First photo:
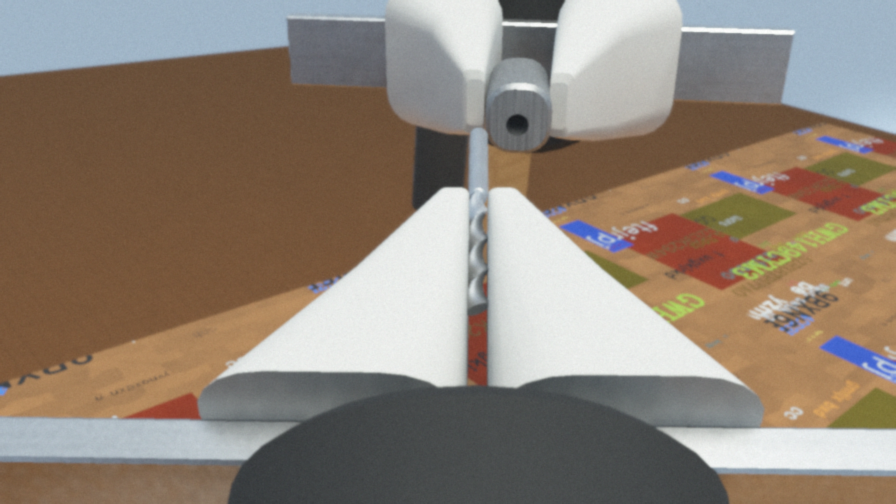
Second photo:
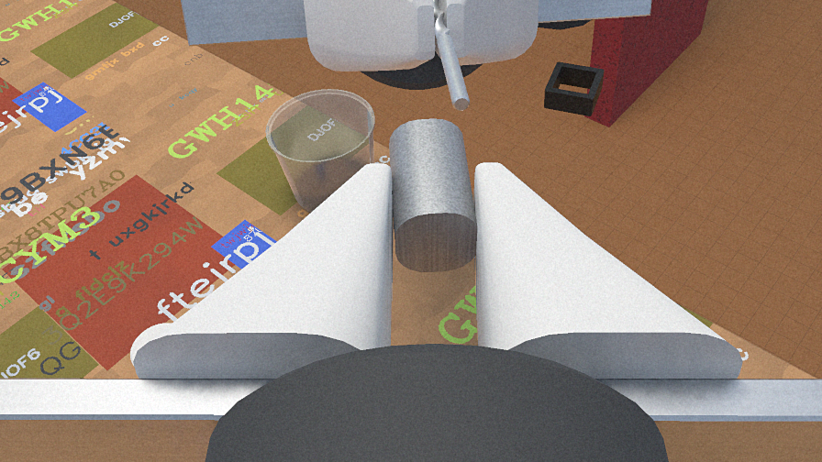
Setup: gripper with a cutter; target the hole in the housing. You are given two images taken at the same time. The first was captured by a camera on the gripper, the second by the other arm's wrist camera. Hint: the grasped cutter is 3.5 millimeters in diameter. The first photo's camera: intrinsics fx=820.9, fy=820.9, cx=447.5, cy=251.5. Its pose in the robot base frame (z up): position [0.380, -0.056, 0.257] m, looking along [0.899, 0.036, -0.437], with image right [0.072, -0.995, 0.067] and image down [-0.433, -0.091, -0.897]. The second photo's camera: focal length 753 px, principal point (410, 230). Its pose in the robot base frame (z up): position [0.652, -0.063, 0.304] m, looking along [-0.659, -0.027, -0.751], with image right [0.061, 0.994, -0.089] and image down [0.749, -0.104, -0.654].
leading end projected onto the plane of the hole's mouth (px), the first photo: (480, 118)
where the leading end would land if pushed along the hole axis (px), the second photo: (467, 143)
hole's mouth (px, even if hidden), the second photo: (427, 150)
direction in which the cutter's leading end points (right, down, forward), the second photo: [0.09, 0.67, -0.74]
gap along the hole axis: 11.6 mm
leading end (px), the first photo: (478, 135)
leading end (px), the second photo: (461, 104)

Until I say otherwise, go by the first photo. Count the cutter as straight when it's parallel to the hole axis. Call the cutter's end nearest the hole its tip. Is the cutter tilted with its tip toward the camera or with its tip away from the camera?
It's tilted 6° with its tip toward the camera.

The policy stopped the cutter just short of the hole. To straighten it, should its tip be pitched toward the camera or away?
Its tip should be pitched away from the camera.
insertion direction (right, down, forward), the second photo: [0.06, 0.75, -0.66]
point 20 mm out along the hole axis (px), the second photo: (420, 85)
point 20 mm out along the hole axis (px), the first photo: (517, 157)

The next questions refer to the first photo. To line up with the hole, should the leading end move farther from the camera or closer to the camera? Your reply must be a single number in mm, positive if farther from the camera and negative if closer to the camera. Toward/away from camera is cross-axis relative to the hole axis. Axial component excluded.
1.2

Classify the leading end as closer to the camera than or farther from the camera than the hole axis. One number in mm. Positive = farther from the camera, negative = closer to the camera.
-1.2
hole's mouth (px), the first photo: (517, 125)
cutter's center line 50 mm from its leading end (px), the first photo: (477, 276)
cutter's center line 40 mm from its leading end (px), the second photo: (437, 12)

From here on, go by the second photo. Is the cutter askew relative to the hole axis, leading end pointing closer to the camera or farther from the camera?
closer
